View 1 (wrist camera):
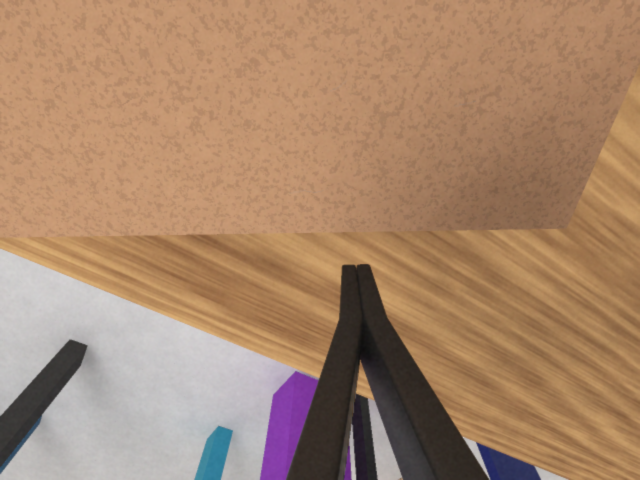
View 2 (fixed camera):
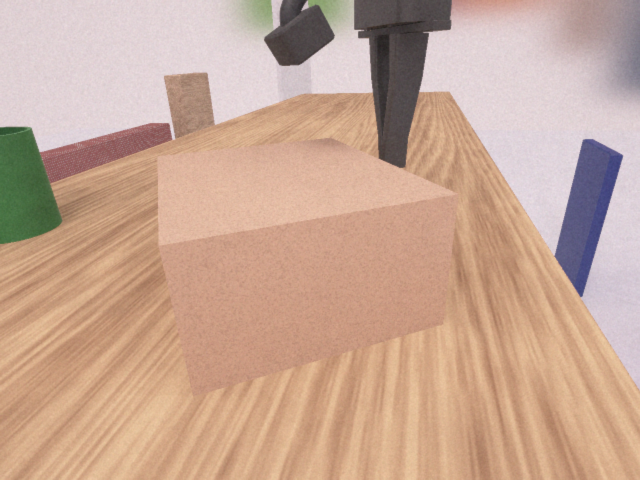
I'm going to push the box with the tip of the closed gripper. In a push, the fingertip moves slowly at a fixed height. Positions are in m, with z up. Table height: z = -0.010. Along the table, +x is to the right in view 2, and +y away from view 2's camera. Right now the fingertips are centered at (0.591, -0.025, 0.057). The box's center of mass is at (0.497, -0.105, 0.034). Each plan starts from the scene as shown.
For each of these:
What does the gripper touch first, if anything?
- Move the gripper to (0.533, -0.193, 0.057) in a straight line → The box
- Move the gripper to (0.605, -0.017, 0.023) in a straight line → Nothing
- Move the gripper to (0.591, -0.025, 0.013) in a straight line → Nothing
